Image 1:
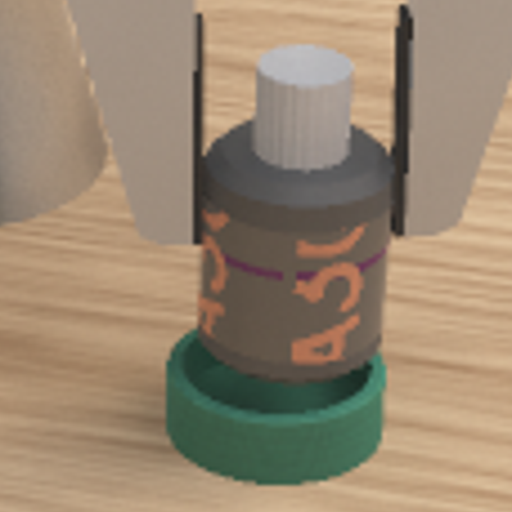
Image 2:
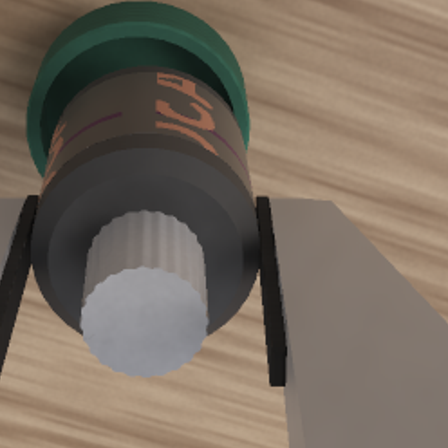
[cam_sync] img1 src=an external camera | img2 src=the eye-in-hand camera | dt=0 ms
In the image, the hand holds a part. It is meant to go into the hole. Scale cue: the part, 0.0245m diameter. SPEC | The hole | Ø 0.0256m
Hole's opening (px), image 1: (276, 364)
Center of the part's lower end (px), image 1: (288, 344)
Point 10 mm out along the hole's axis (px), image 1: (278, 300)
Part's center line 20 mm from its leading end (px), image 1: (296, 214)
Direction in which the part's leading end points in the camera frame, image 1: [0.01, 0.87, 0.49]
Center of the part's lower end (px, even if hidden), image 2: (148, 151)
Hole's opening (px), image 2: (138, 130)
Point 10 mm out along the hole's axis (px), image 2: (135, 160)
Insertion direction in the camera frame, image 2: [-0.01, -0.38, 0.93]
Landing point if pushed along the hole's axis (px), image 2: (149, 139)
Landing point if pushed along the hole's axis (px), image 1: (287, 369)
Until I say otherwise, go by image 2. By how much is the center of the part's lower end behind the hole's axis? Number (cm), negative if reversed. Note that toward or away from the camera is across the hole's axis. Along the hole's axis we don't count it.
0.12
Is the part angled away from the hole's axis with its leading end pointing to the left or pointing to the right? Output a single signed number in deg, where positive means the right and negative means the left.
-1
